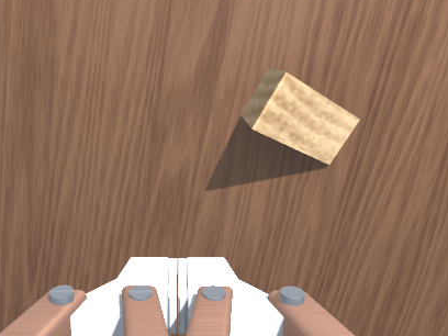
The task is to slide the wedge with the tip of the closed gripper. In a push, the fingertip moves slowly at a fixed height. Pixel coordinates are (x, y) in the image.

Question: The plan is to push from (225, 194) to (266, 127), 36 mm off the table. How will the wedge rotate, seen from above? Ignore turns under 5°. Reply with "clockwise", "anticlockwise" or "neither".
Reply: clockwise

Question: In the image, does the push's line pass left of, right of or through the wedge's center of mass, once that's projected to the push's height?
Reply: Left of it

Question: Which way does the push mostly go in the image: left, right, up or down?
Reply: up
